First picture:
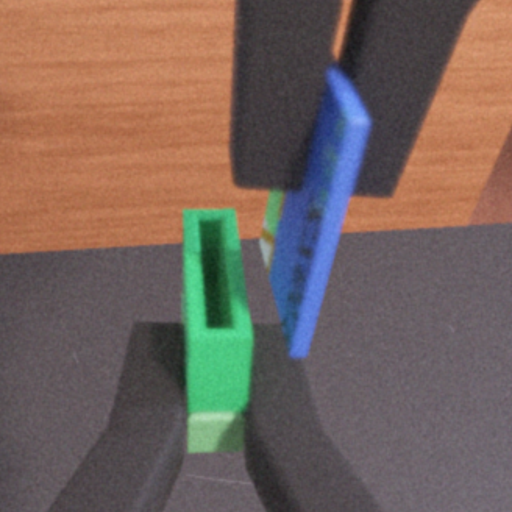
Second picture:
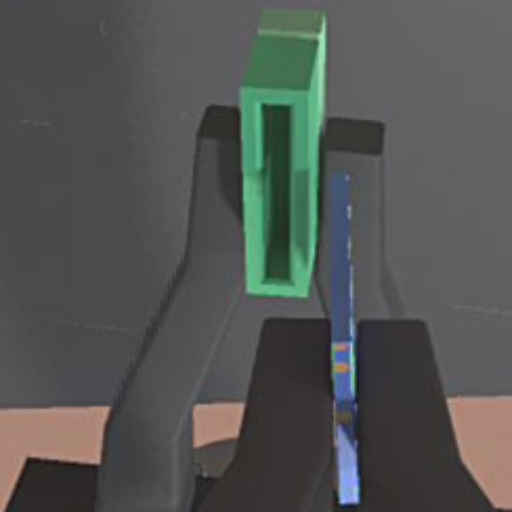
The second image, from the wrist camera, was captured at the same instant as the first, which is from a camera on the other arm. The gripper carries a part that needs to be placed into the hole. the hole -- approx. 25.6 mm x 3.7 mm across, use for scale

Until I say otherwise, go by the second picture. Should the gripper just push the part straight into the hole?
Not yet. Swing the part's tail end 5.0° left, pivoting on its leading end. Roll it 3.6° clockwise, as seen from its tail end. Move the part 9.4 mm left and 5.9 mm to the near side. Then push it straight in.
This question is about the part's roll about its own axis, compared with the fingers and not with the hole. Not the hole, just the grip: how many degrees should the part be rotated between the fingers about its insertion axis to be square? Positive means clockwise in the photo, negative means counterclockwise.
3.6°
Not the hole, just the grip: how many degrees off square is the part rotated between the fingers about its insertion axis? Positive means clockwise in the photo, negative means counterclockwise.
-3.6°
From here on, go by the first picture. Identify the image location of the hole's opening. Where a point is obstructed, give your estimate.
[214, 267]
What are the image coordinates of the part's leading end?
[281, 296]
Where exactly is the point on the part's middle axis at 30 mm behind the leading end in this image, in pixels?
[328, 84]
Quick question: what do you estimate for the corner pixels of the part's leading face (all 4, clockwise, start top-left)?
[259, 243], [273, 243], [306, 357], [289, 357]
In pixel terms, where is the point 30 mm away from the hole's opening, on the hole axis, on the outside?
[223, 59]
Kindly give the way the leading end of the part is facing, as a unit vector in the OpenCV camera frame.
[-0.09, 0.72, 0.69]
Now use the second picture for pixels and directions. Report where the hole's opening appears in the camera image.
[275, 199]
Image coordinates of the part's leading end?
[342, 252]
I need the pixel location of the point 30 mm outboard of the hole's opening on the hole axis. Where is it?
[241, 355]
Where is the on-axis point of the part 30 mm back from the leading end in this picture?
[345, 415]
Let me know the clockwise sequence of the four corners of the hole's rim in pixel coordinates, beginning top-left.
[259, 105], [290, 107], [290, 282], [263, 280]
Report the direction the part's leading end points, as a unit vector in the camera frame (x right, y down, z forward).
[0.00, -0.66, 0.75]
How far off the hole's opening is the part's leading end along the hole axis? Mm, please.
0.4 mm
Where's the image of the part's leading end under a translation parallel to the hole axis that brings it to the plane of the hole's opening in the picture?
[342, 250]
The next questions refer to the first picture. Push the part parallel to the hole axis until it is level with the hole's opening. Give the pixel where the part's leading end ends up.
[280, 298]
